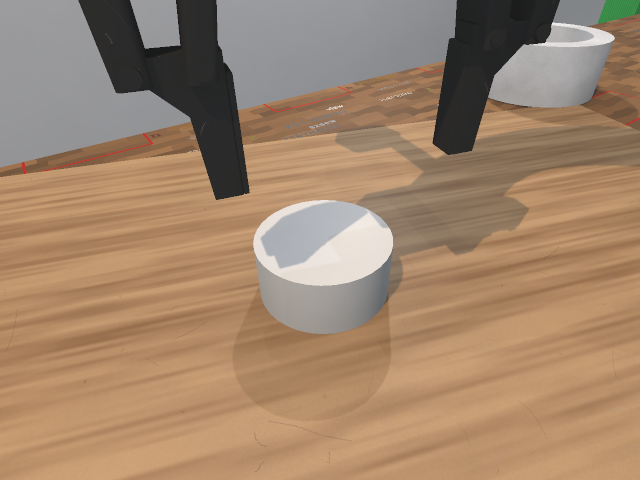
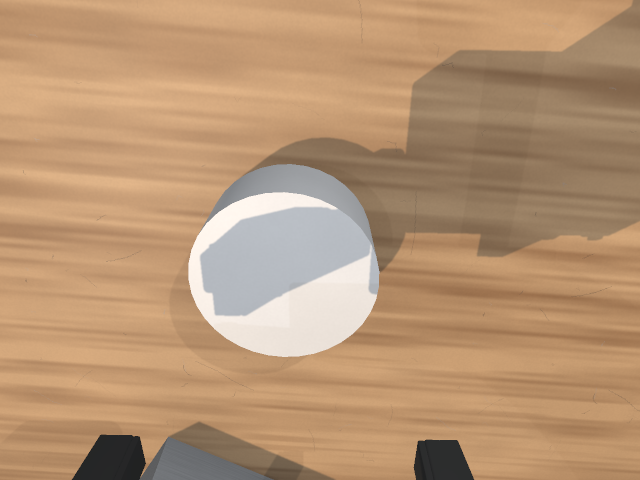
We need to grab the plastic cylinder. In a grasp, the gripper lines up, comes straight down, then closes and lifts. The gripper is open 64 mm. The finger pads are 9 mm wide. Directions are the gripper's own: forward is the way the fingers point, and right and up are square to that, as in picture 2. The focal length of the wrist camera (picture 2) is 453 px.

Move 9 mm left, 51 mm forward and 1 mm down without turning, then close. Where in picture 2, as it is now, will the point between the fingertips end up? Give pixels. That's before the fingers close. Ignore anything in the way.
[265, 323]

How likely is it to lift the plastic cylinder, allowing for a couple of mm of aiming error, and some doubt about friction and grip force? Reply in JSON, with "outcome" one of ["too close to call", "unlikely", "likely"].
{"outcome": "unlikely"}

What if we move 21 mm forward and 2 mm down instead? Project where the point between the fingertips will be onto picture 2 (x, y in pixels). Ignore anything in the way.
[286, 390]
